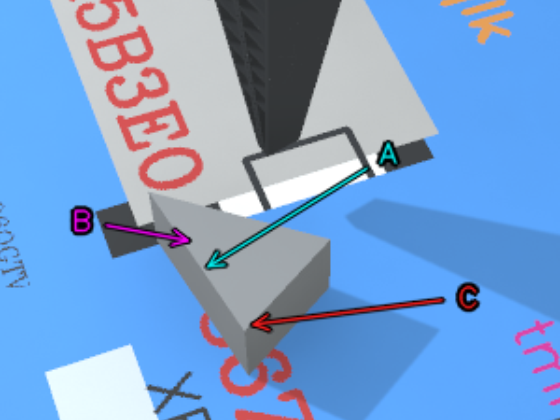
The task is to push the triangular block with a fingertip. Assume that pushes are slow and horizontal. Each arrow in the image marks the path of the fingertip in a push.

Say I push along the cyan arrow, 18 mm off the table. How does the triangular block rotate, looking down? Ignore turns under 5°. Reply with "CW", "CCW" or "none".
CCW
